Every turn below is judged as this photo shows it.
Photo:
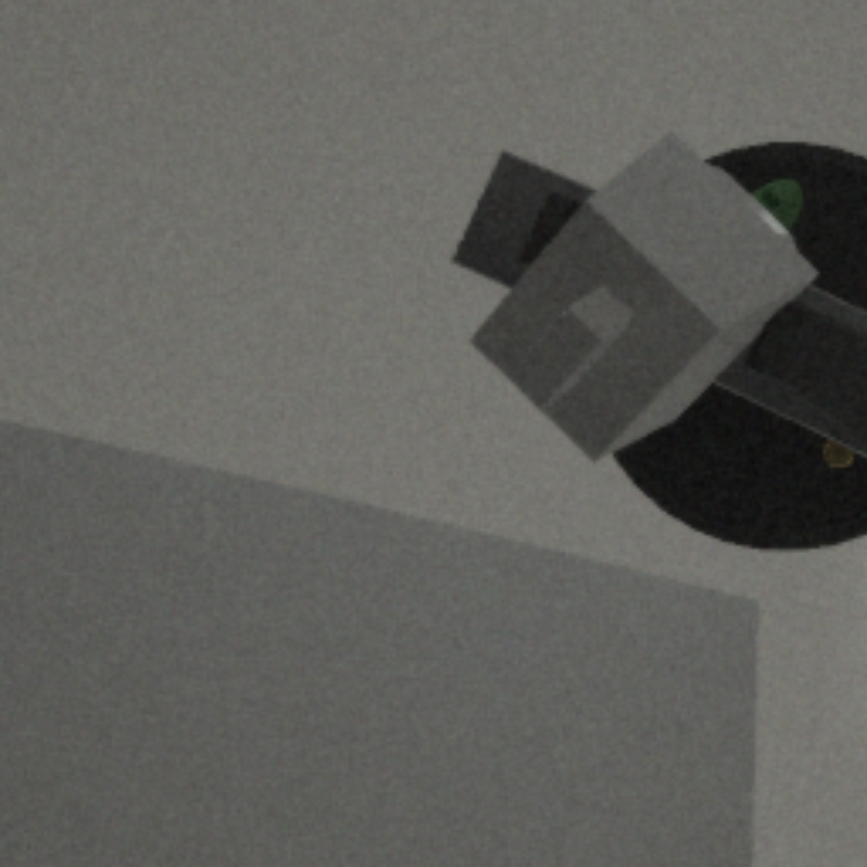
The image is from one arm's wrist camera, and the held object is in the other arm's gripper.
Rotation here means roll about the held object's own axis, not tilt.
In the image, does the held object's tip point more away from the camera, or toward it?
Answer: toward
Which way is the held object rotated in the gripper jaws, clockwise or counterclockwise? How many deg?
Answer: 21° clockwise
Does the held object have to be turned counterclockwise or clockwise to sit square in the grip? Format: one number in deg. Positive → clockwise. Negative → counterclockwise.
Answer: -21
